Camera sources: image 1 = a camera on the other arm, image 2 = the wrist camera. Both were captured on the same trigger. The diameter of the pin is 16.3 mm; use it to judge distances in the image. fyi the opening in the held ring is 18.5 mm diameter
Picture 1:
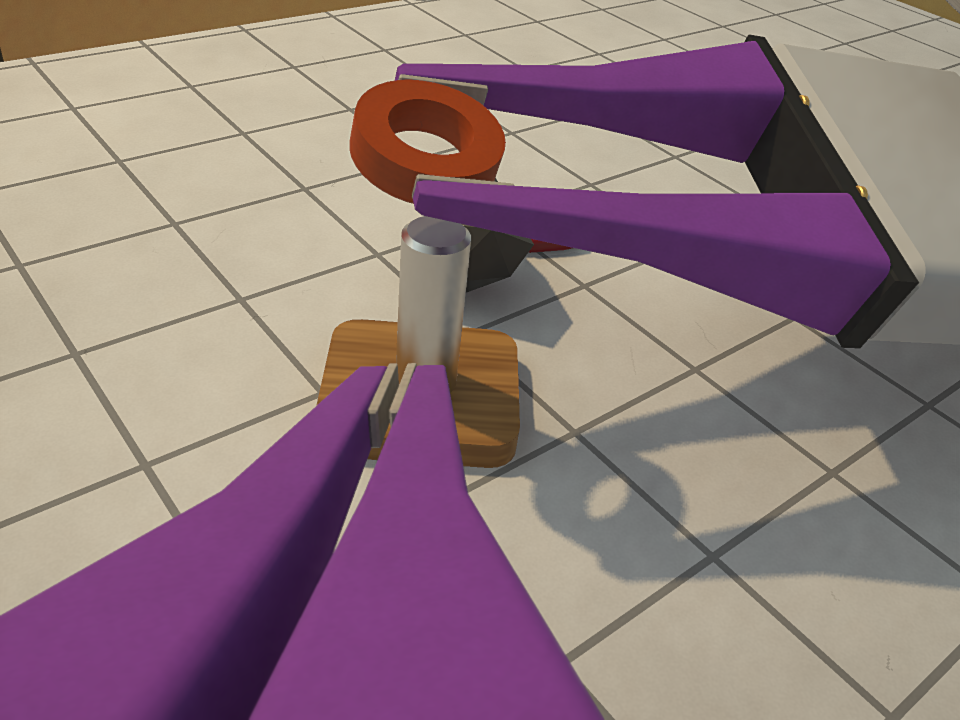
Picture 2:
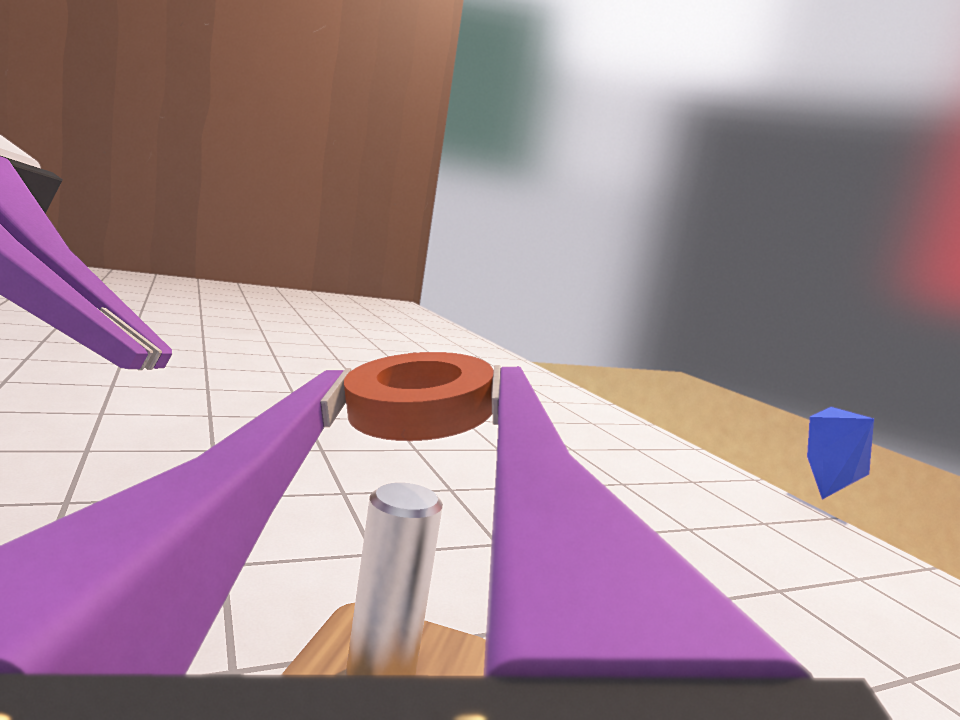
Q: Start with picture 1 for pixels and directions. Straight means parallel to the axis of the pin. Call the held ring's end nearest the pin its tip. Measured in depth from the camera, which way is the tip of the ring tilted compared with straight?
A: Away from the camera

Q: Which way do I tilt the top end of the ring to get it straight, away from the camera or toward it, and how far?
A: Away from the camera, 9.6 degrees

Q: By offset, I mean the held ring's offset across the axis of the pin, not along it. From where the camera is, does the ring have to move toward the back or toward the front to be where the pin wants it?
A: back
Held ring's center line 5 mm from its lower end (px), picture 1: [428, 139]
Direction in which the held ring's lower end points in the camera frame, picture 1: [-0.25, 0.63, 0.74]
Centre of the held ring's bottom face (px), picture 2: [421, 410]
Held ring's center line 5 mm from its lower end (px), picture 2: [420, 389]

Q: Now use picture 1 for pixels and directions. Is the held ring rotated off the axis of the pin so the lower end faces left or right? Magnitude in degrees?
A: 9.1° left
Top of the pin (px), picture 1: [436, 230]
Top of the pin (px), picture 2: [407, 495]
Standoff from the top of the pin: 1.87 cm
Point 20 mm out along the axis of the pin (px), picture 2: [419, 409]
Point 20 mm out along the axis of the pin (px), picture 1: [442, 152]

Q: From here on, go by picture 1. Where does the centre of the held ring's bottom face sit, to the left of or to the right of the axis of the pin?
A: Left

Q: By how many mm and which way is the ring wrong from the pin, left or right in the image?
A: 4.0 mm left
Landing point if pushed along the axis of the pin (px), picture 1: [419, 231]
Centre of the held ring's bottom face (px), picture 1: [423, 157]
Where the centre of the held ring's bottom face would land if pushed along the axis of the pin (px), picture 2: [410, 488]

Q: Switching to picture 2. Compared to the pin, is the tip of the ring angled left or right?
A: Right.

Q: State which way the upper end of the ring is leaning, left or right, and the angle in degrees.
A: Left, 11.6 degrees
